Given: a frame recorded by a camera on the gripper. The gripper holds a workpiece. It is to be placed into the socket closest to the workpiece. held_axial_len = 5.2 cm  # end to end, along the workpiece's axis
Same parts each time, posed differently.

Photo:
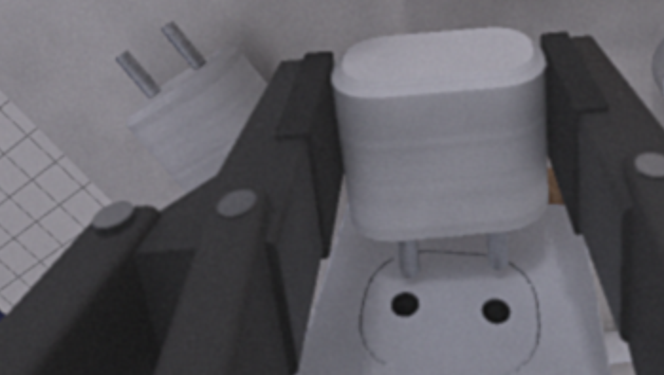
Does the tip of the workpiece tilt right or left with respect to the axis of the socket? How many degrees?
5 deg right
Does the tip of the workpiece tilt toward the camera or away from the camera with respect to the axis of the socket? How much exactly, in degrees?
1 deg toward

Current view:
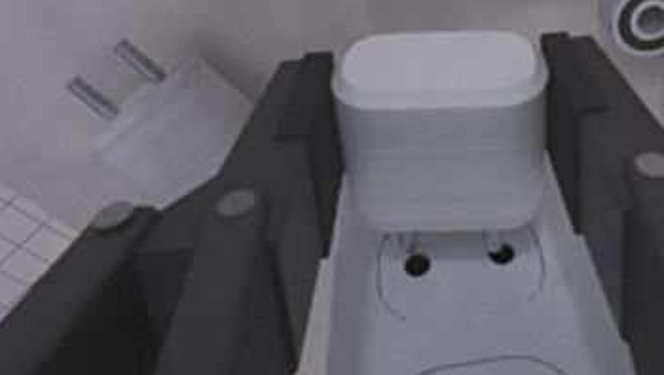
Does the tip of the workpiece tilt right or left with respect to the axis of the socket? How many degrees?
0 deg
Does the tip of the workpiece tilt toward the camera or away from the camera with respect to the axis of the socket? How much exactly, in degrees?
5 deg away

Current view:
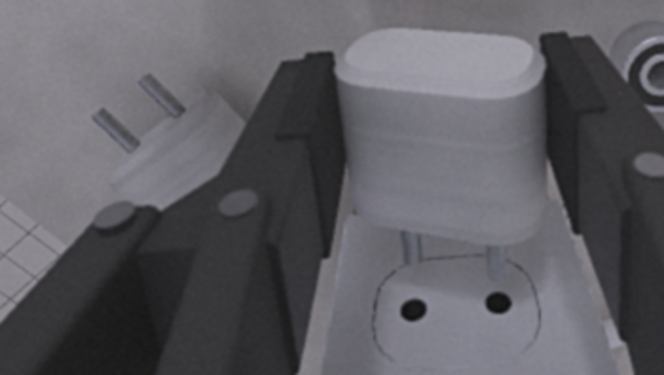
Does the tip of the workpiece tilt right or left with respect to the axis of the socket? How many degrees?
1 deg right
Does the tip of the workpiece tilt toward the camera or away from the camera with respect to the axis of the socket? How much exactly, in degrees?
2 deg away

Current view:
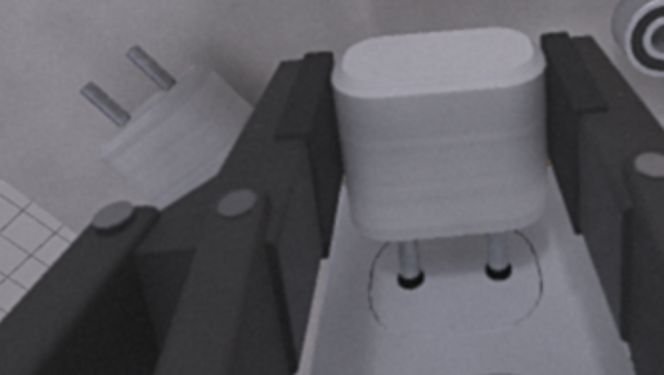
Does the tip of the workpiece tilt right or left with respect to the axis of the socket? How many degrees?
0 deg
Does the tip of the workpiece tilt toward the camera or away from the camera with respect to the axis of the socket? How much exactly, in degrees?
0 deg

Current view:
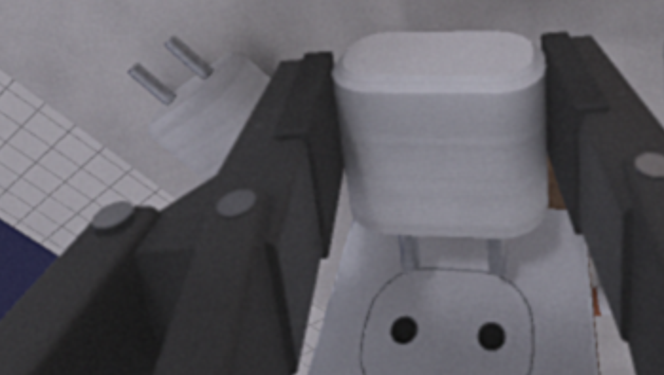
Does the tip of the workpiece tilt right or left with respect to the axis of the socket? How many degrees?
2 deg left
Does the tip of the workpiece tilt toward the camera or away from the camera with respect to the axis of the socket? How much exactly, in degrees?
10 deg toward

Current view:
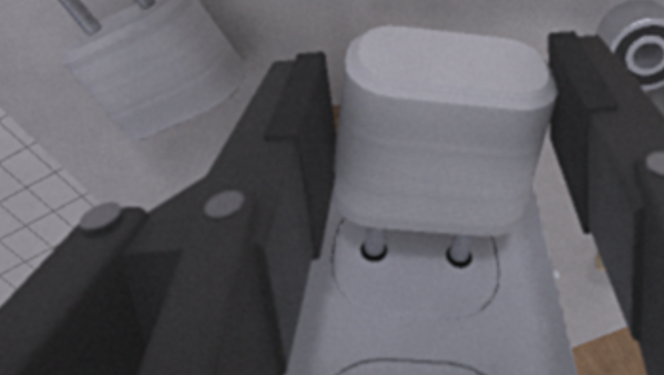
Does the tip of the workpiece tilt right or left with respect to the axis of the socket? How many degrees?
0 deg
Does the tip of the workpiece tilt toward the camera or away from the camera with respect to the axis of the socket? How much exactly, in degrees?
0 deg
